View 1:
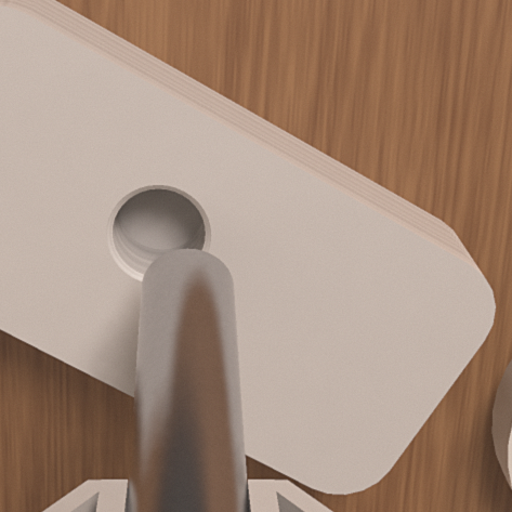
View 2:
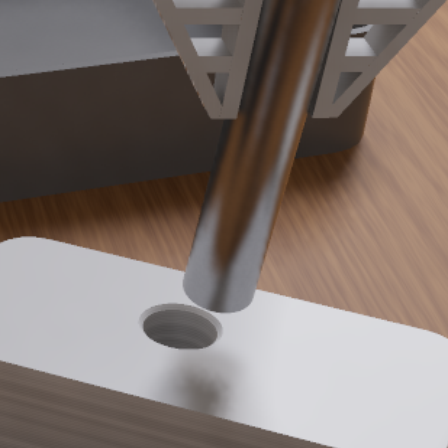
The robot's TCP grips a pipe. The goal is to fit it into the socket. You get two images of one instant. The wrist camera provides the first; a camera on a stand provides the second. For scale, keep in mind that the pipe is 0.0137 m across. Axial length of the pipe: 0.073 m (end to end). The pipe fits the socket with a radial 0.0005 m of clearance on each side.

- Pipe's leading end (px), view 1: [187, 288]
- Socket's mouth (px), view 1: [158, 235]
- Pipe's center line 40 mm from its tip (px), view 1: [187, 471]
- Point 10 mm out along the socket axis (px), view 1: [156, 257]
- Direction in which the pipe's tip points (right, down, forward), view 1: [0.00, -0.51, 0.86]
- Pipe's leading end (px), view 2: [218, 288]
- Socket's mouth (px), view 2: [180, 326]
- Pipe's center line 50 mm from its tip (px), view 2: [276, 75]
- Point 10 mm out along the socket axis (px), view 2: [187, 282]
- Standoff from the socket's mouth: 11.3 mm
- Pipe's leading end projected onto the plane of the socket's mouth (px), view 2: [209, 337]
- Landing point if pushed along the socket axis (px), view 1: [188, 262]
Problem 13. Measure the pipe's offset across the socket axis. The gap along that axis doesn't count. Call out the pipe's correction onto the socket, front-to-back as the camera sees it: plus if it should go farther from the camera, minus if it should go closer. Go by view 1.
-4.1 mm
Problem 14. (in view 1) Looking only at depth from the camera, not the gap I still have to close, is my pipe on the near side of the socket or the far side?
It's on the far side.
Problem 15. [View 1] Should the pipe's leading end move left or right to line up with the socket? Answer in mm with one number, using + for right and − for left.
-4.9
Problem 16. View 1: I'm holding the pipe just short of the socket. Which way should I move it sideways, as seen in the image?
Left.
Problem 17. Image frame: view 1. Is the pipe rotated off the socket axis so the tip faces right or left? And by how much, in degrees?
Left, 1°
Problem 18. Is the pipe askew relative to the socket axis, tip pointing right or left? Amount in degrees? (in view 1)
Left, 1°
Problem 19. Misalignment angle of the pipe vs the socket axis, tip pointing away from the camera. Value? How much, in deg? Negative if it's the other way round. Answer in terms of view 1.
-10
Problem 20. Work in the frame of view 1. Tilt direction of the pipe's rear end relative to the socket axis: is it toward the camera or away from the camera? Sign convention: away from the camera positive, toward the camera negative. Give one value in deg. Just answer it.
10
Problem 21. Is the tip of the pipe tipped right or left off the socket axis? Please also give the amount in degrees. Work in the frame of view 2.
Left, 4°
